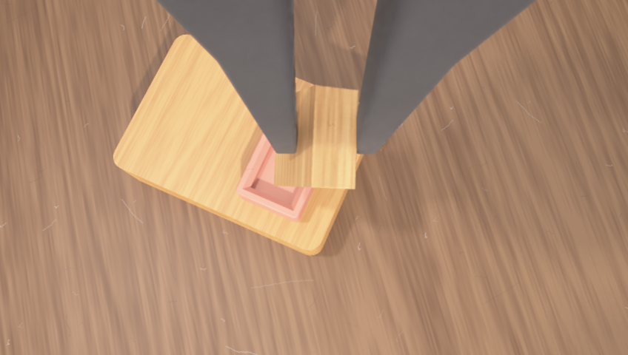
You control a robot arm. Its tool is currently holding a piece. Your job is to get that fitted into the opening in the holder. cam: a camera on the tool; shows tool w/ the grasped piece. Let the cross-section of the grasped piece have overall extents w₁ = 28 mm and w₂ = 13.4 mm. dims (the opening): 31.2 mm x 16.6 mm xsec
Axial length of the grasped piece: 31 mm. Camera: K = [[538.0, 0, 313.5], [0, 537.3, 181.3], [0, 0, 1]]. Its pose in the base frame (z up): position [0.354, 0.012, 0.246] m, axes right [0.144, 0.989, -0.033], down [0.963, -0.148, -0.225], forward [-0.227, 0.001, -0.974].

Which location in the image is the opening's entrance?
[287, 157]
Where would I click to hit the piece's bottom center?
[294, 144]
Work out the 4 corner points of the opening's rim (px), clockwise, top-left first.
[284, 112], [325, 129], [290, 203], [249, 186]
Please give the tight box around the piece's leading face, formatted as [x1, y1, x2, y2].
[273, 99, 314, 187]
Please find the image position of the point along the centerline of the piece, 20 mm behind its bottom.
[319, 140]
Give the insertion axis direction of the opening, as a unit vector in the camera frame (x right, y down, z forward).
[0.03, 0.23, 0.97]
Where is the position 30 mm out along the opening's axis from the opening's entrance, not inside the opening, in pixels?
[280, 131]
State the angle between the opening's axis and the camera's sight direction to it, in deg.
16
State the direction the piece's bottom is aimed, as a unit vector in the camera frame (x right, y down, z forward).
[-0.41, -0.01, 0.91]
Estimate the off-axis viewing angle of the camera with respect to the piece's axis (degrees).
22
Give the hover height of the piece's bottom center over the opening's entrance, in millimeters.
22
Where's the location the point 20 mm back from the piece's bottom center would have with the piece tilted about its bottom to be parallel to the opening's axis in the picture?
[289, 124]
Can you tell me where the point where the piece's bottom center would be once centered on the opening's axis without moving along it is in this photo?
[282, 139]
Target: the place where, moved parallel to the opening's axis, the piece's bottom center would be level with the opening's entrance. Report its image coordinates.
[298, 161]
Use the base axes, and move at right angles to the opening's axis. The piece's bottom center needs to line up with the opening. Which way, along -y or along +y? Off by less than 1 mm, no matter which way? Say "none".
-y
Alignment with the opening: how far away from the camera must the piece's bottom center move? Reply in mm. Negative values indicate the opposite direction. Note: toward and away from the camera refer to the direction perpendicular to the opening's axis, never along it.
3
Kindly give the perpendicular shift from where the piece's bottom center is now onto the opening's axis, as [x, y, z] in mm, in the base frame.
[-2.4, -3.7, 0.0]
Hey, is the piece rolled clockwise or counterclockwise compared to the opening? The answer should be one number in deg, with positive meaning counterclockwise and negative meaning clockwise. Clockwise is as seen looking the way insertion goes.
24
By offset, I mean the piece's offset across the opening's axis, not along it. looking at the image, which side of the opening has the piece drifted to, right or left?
right
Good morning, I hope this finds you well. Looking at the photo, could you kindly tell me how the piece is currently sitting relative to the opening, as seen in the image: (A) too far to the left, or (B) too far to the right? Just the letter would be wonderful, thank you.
B
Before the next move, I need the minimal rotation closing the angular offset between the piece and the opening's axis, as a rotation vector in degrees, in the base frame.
[24, -16, 0]
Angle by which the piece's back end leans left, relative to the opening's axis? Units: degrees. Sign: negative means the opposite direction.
-21
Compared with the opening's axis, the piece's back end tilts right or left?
Right
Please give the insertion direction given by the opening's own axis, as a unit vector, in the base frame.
[0.00, 0.00, -1.00]
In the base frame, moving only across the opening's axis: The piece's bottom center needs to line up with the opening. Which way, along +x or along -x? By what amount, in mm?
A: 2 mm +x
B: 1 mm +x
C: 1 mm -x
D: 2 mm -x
D
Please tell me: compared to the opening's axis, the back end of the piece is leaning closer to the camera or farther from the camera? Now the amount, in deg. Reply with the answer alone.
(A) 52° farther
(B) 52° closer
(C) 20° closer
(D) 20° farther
C
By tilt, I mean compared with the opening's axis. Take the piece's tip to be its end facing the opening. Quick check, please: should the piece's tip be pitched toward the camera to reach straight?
Yes
